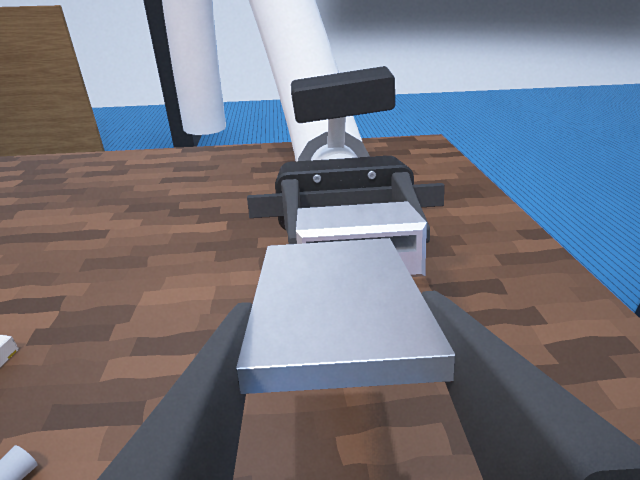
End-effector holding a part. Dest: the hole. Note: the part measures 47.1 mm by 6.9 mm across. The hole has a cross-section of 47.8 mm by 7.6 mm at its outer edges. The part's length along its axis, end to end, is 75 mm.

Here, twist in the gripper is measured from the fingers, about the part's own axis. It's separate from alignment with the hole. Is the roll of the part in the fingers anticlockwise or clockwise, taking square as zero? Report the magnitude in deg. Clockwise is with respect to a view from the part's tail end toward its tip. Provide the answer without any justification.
0 deg
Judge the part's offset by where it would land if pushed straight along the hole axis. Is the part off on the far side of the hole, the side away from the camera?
No
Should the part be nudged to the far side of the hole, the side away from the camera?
Yes
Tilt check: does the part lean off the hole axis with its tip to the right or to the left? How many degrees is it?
0 deg
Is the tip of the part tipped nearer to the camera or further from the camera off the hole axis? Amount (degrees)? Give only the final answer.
0 deg
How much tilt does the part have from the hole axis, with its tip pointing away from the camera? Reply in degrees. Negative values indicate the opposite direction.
0
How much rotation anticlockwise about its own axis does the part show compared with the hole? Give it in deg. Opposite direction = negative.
0
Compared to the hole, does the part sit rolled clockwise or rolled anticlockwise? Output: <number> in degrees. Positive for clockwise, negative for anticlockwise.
0
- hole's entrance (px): (361, 246)
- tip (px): (329, 250)
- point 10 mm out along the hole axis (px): (364, 255)
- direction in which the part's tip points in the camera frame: [-0.02, -0.32, 0.95]
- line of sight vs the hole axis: 22 deg
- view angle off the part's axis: 21 deg
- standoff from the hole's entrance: 18 mm
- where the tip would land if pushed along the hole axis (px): (327, 235)
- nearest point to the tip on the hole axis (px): (367, 262)
